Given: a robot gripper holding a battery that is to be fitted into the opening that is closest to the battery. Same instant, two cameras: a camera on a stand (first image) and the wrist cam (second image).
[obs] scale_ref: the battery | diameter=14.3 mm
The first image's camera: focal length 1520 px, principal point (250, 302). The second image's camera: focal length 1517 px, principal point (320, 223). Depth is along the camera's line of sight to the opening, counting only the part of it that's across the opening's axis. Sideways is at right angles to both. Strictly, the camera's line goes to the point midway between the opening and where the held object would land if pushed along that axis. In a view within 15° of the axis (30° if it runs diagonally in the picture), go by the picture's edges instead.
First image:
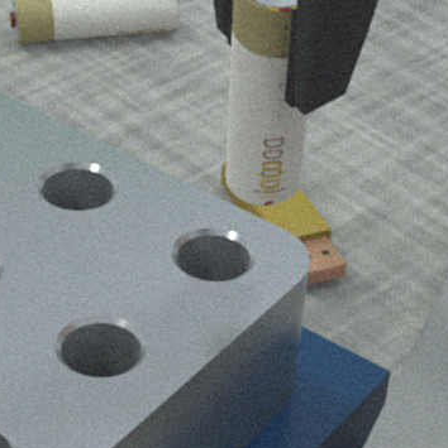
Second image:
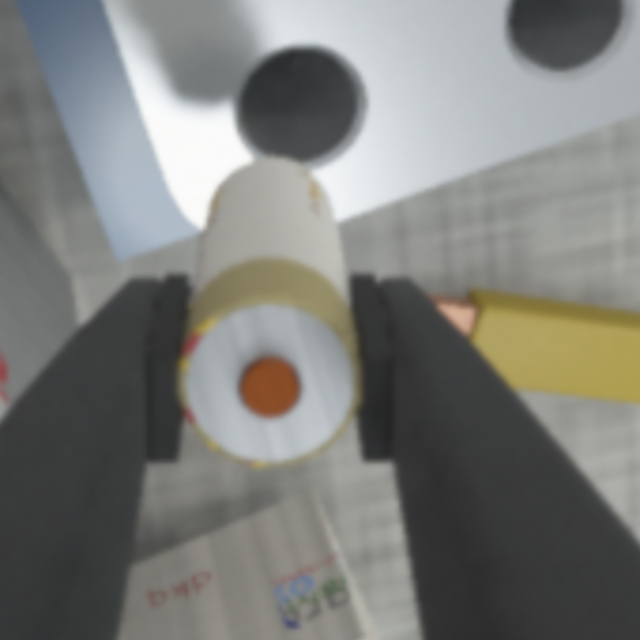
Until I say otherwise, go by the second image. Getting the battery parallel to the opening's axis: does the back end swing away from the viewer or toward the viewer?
away
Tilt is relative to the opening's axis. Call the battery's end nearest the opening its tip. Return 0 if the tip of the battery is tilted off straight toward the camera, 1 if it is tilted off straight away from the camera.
1
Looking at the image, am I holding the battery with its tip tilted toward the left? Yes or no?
No
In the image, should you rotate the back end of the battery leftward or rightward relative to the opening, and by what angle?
Rightward, 5°
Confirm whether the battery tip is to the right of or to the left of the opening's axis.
left
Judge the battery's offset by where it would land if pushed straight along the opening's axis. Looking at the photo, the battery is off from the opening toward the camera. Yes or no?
No
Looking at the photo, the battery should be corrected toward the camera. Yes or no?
Yes
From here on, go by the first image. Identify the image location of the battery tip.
(263, 177)
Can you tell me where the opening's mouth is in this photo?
(213, 254)
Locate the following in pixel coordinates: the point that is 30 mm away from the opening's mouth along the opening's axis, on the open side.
(222, 130)
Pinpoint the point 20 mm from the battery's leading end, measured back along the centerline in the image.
(268, 105)
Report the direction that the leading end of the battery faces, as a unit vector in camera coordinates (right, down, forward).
[-0.04, 0.58, 0.81]
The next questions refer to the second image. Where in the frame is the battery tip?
(270, 220)
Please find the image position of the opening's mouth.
(300, 109)
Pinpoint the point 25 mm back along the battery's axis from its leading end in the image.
(270, 288)
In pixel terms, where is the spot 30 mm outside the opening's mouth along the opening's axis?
(356, 208)
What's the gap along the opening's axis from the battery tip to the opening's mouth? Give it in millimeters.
22 mm
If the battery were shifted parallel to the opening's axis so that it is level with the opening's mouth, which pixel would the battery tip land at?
(238, 146)
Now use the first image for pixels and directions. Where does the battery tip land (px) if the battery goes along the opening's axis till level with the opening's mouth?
(254, 267)
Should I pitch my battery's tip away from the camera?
No.
